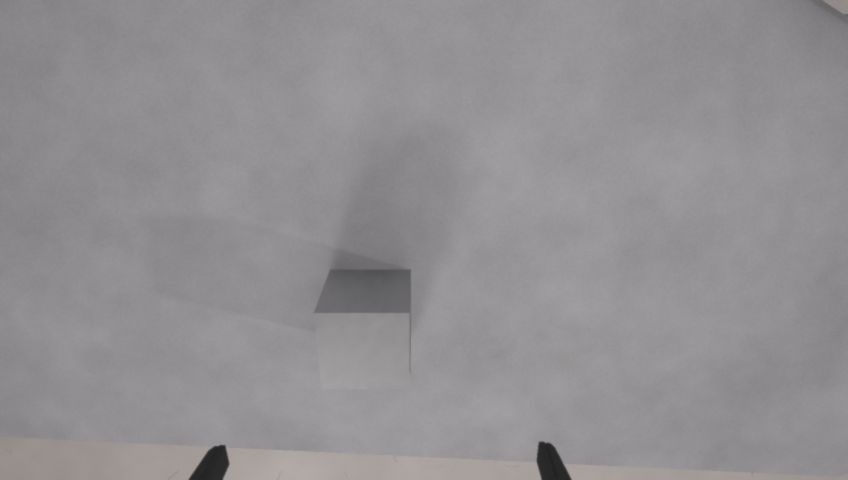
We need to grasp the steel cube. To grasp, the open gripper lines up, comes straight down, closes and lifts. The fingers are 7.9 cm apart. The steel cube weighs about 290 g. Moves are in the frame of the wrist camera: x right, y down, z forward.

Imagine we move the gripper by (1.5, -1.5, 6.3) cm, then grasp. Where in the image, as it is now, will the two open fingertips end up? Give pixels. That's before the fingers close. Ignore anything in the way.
(333, 342) and (537, 341)

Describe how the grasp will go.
A finger hits the steel cube on the way in.
